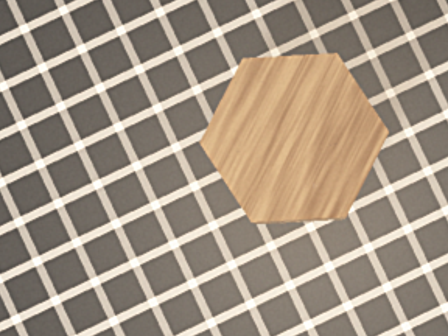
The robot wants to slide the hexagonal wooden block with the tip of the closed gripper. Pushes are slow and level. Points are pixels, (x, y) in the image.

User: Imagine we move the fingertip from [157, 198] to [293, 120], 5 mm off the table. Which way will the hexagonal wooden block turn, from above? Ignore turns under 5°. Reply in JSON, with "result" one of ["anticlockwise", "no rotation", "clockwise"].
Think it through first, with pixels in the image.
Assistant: In the image, it goes mostly right.
The center of mass is at [295, 142].
The push's line passes above the center of mass.
Pushing right, above the center of mass, turns it clockwise.
Answer: {"result": "clockwise"}
